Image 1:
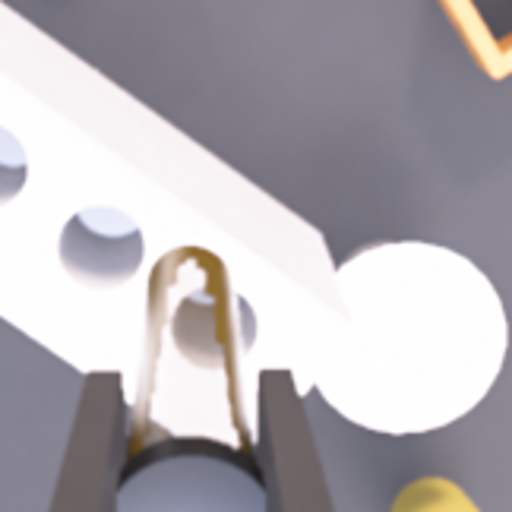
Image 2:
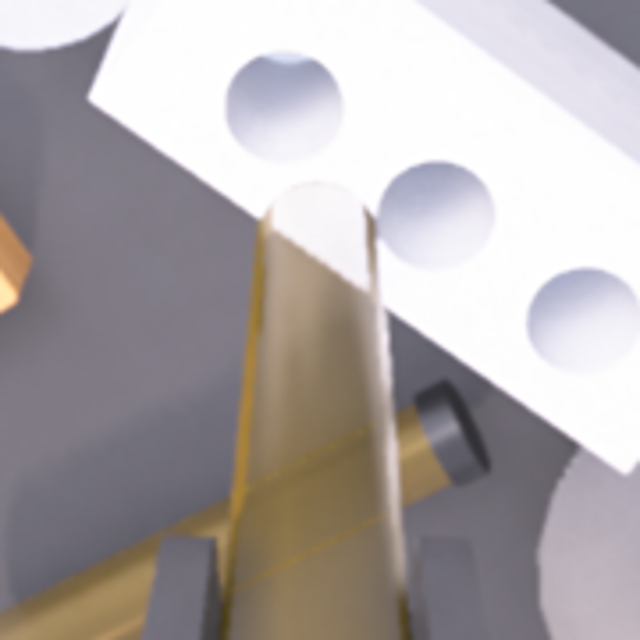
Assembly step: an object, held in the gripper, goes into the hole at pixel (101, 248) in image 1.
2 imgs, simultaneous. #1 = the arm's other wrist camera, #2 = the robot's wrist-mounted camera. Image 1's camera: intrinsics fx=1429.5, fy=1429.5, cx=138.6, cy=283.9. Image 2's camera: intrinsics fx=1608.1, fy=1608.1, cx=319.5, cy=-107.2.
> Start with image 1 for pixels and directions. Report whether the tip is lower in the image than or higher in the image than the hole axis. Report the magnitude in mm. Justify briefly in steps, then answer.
Tip at [189, 284], hole at [101, 248]
Gap along the axis ≈ 11.5 mm
Pushed straight in, it lands at [189, 265]
Its miss has a component of 16.5 px toward the bottom of the picture
Scale that way ≈ 6.15 px/mm
Offset = 16.5 / 6.15 = 2.7 mm
Answer: 2.7 mm lower
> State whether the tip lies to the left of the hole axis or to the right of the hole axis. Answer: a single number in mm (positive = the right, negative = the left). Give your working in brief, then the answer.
Tip at [189, 284], hole at [101, 248]
Gap along the axis ≈ 11.5 mm
Pushed straight in, it lands at [189, 265]
Its miss has a component of 88.6 px to the right
Scale that way ≈ 6.34 px/mm
Offset = 88.6 / 6.34 = 14.0 mm
Answer: 14.0
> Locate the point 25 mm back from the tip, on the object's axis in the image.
[190, 334]
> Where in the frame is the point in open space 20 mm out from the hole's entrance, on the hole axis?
[92, 281]
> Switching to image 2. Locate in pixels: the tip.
[317, 233]
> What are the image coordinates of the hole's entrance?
[436, 216]
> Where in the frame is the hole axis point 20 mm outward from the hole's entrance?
[449, 293]
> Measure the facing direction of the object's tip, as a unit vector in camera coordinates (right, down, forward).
[0.00, -0.21, 0.98]
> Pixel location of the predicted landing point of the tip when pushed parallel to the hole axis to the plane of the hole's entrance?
[317, 192]
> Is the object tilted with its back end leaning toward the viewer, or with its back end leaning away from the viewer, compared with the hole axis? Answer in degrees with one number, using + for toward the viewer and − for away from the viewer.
0
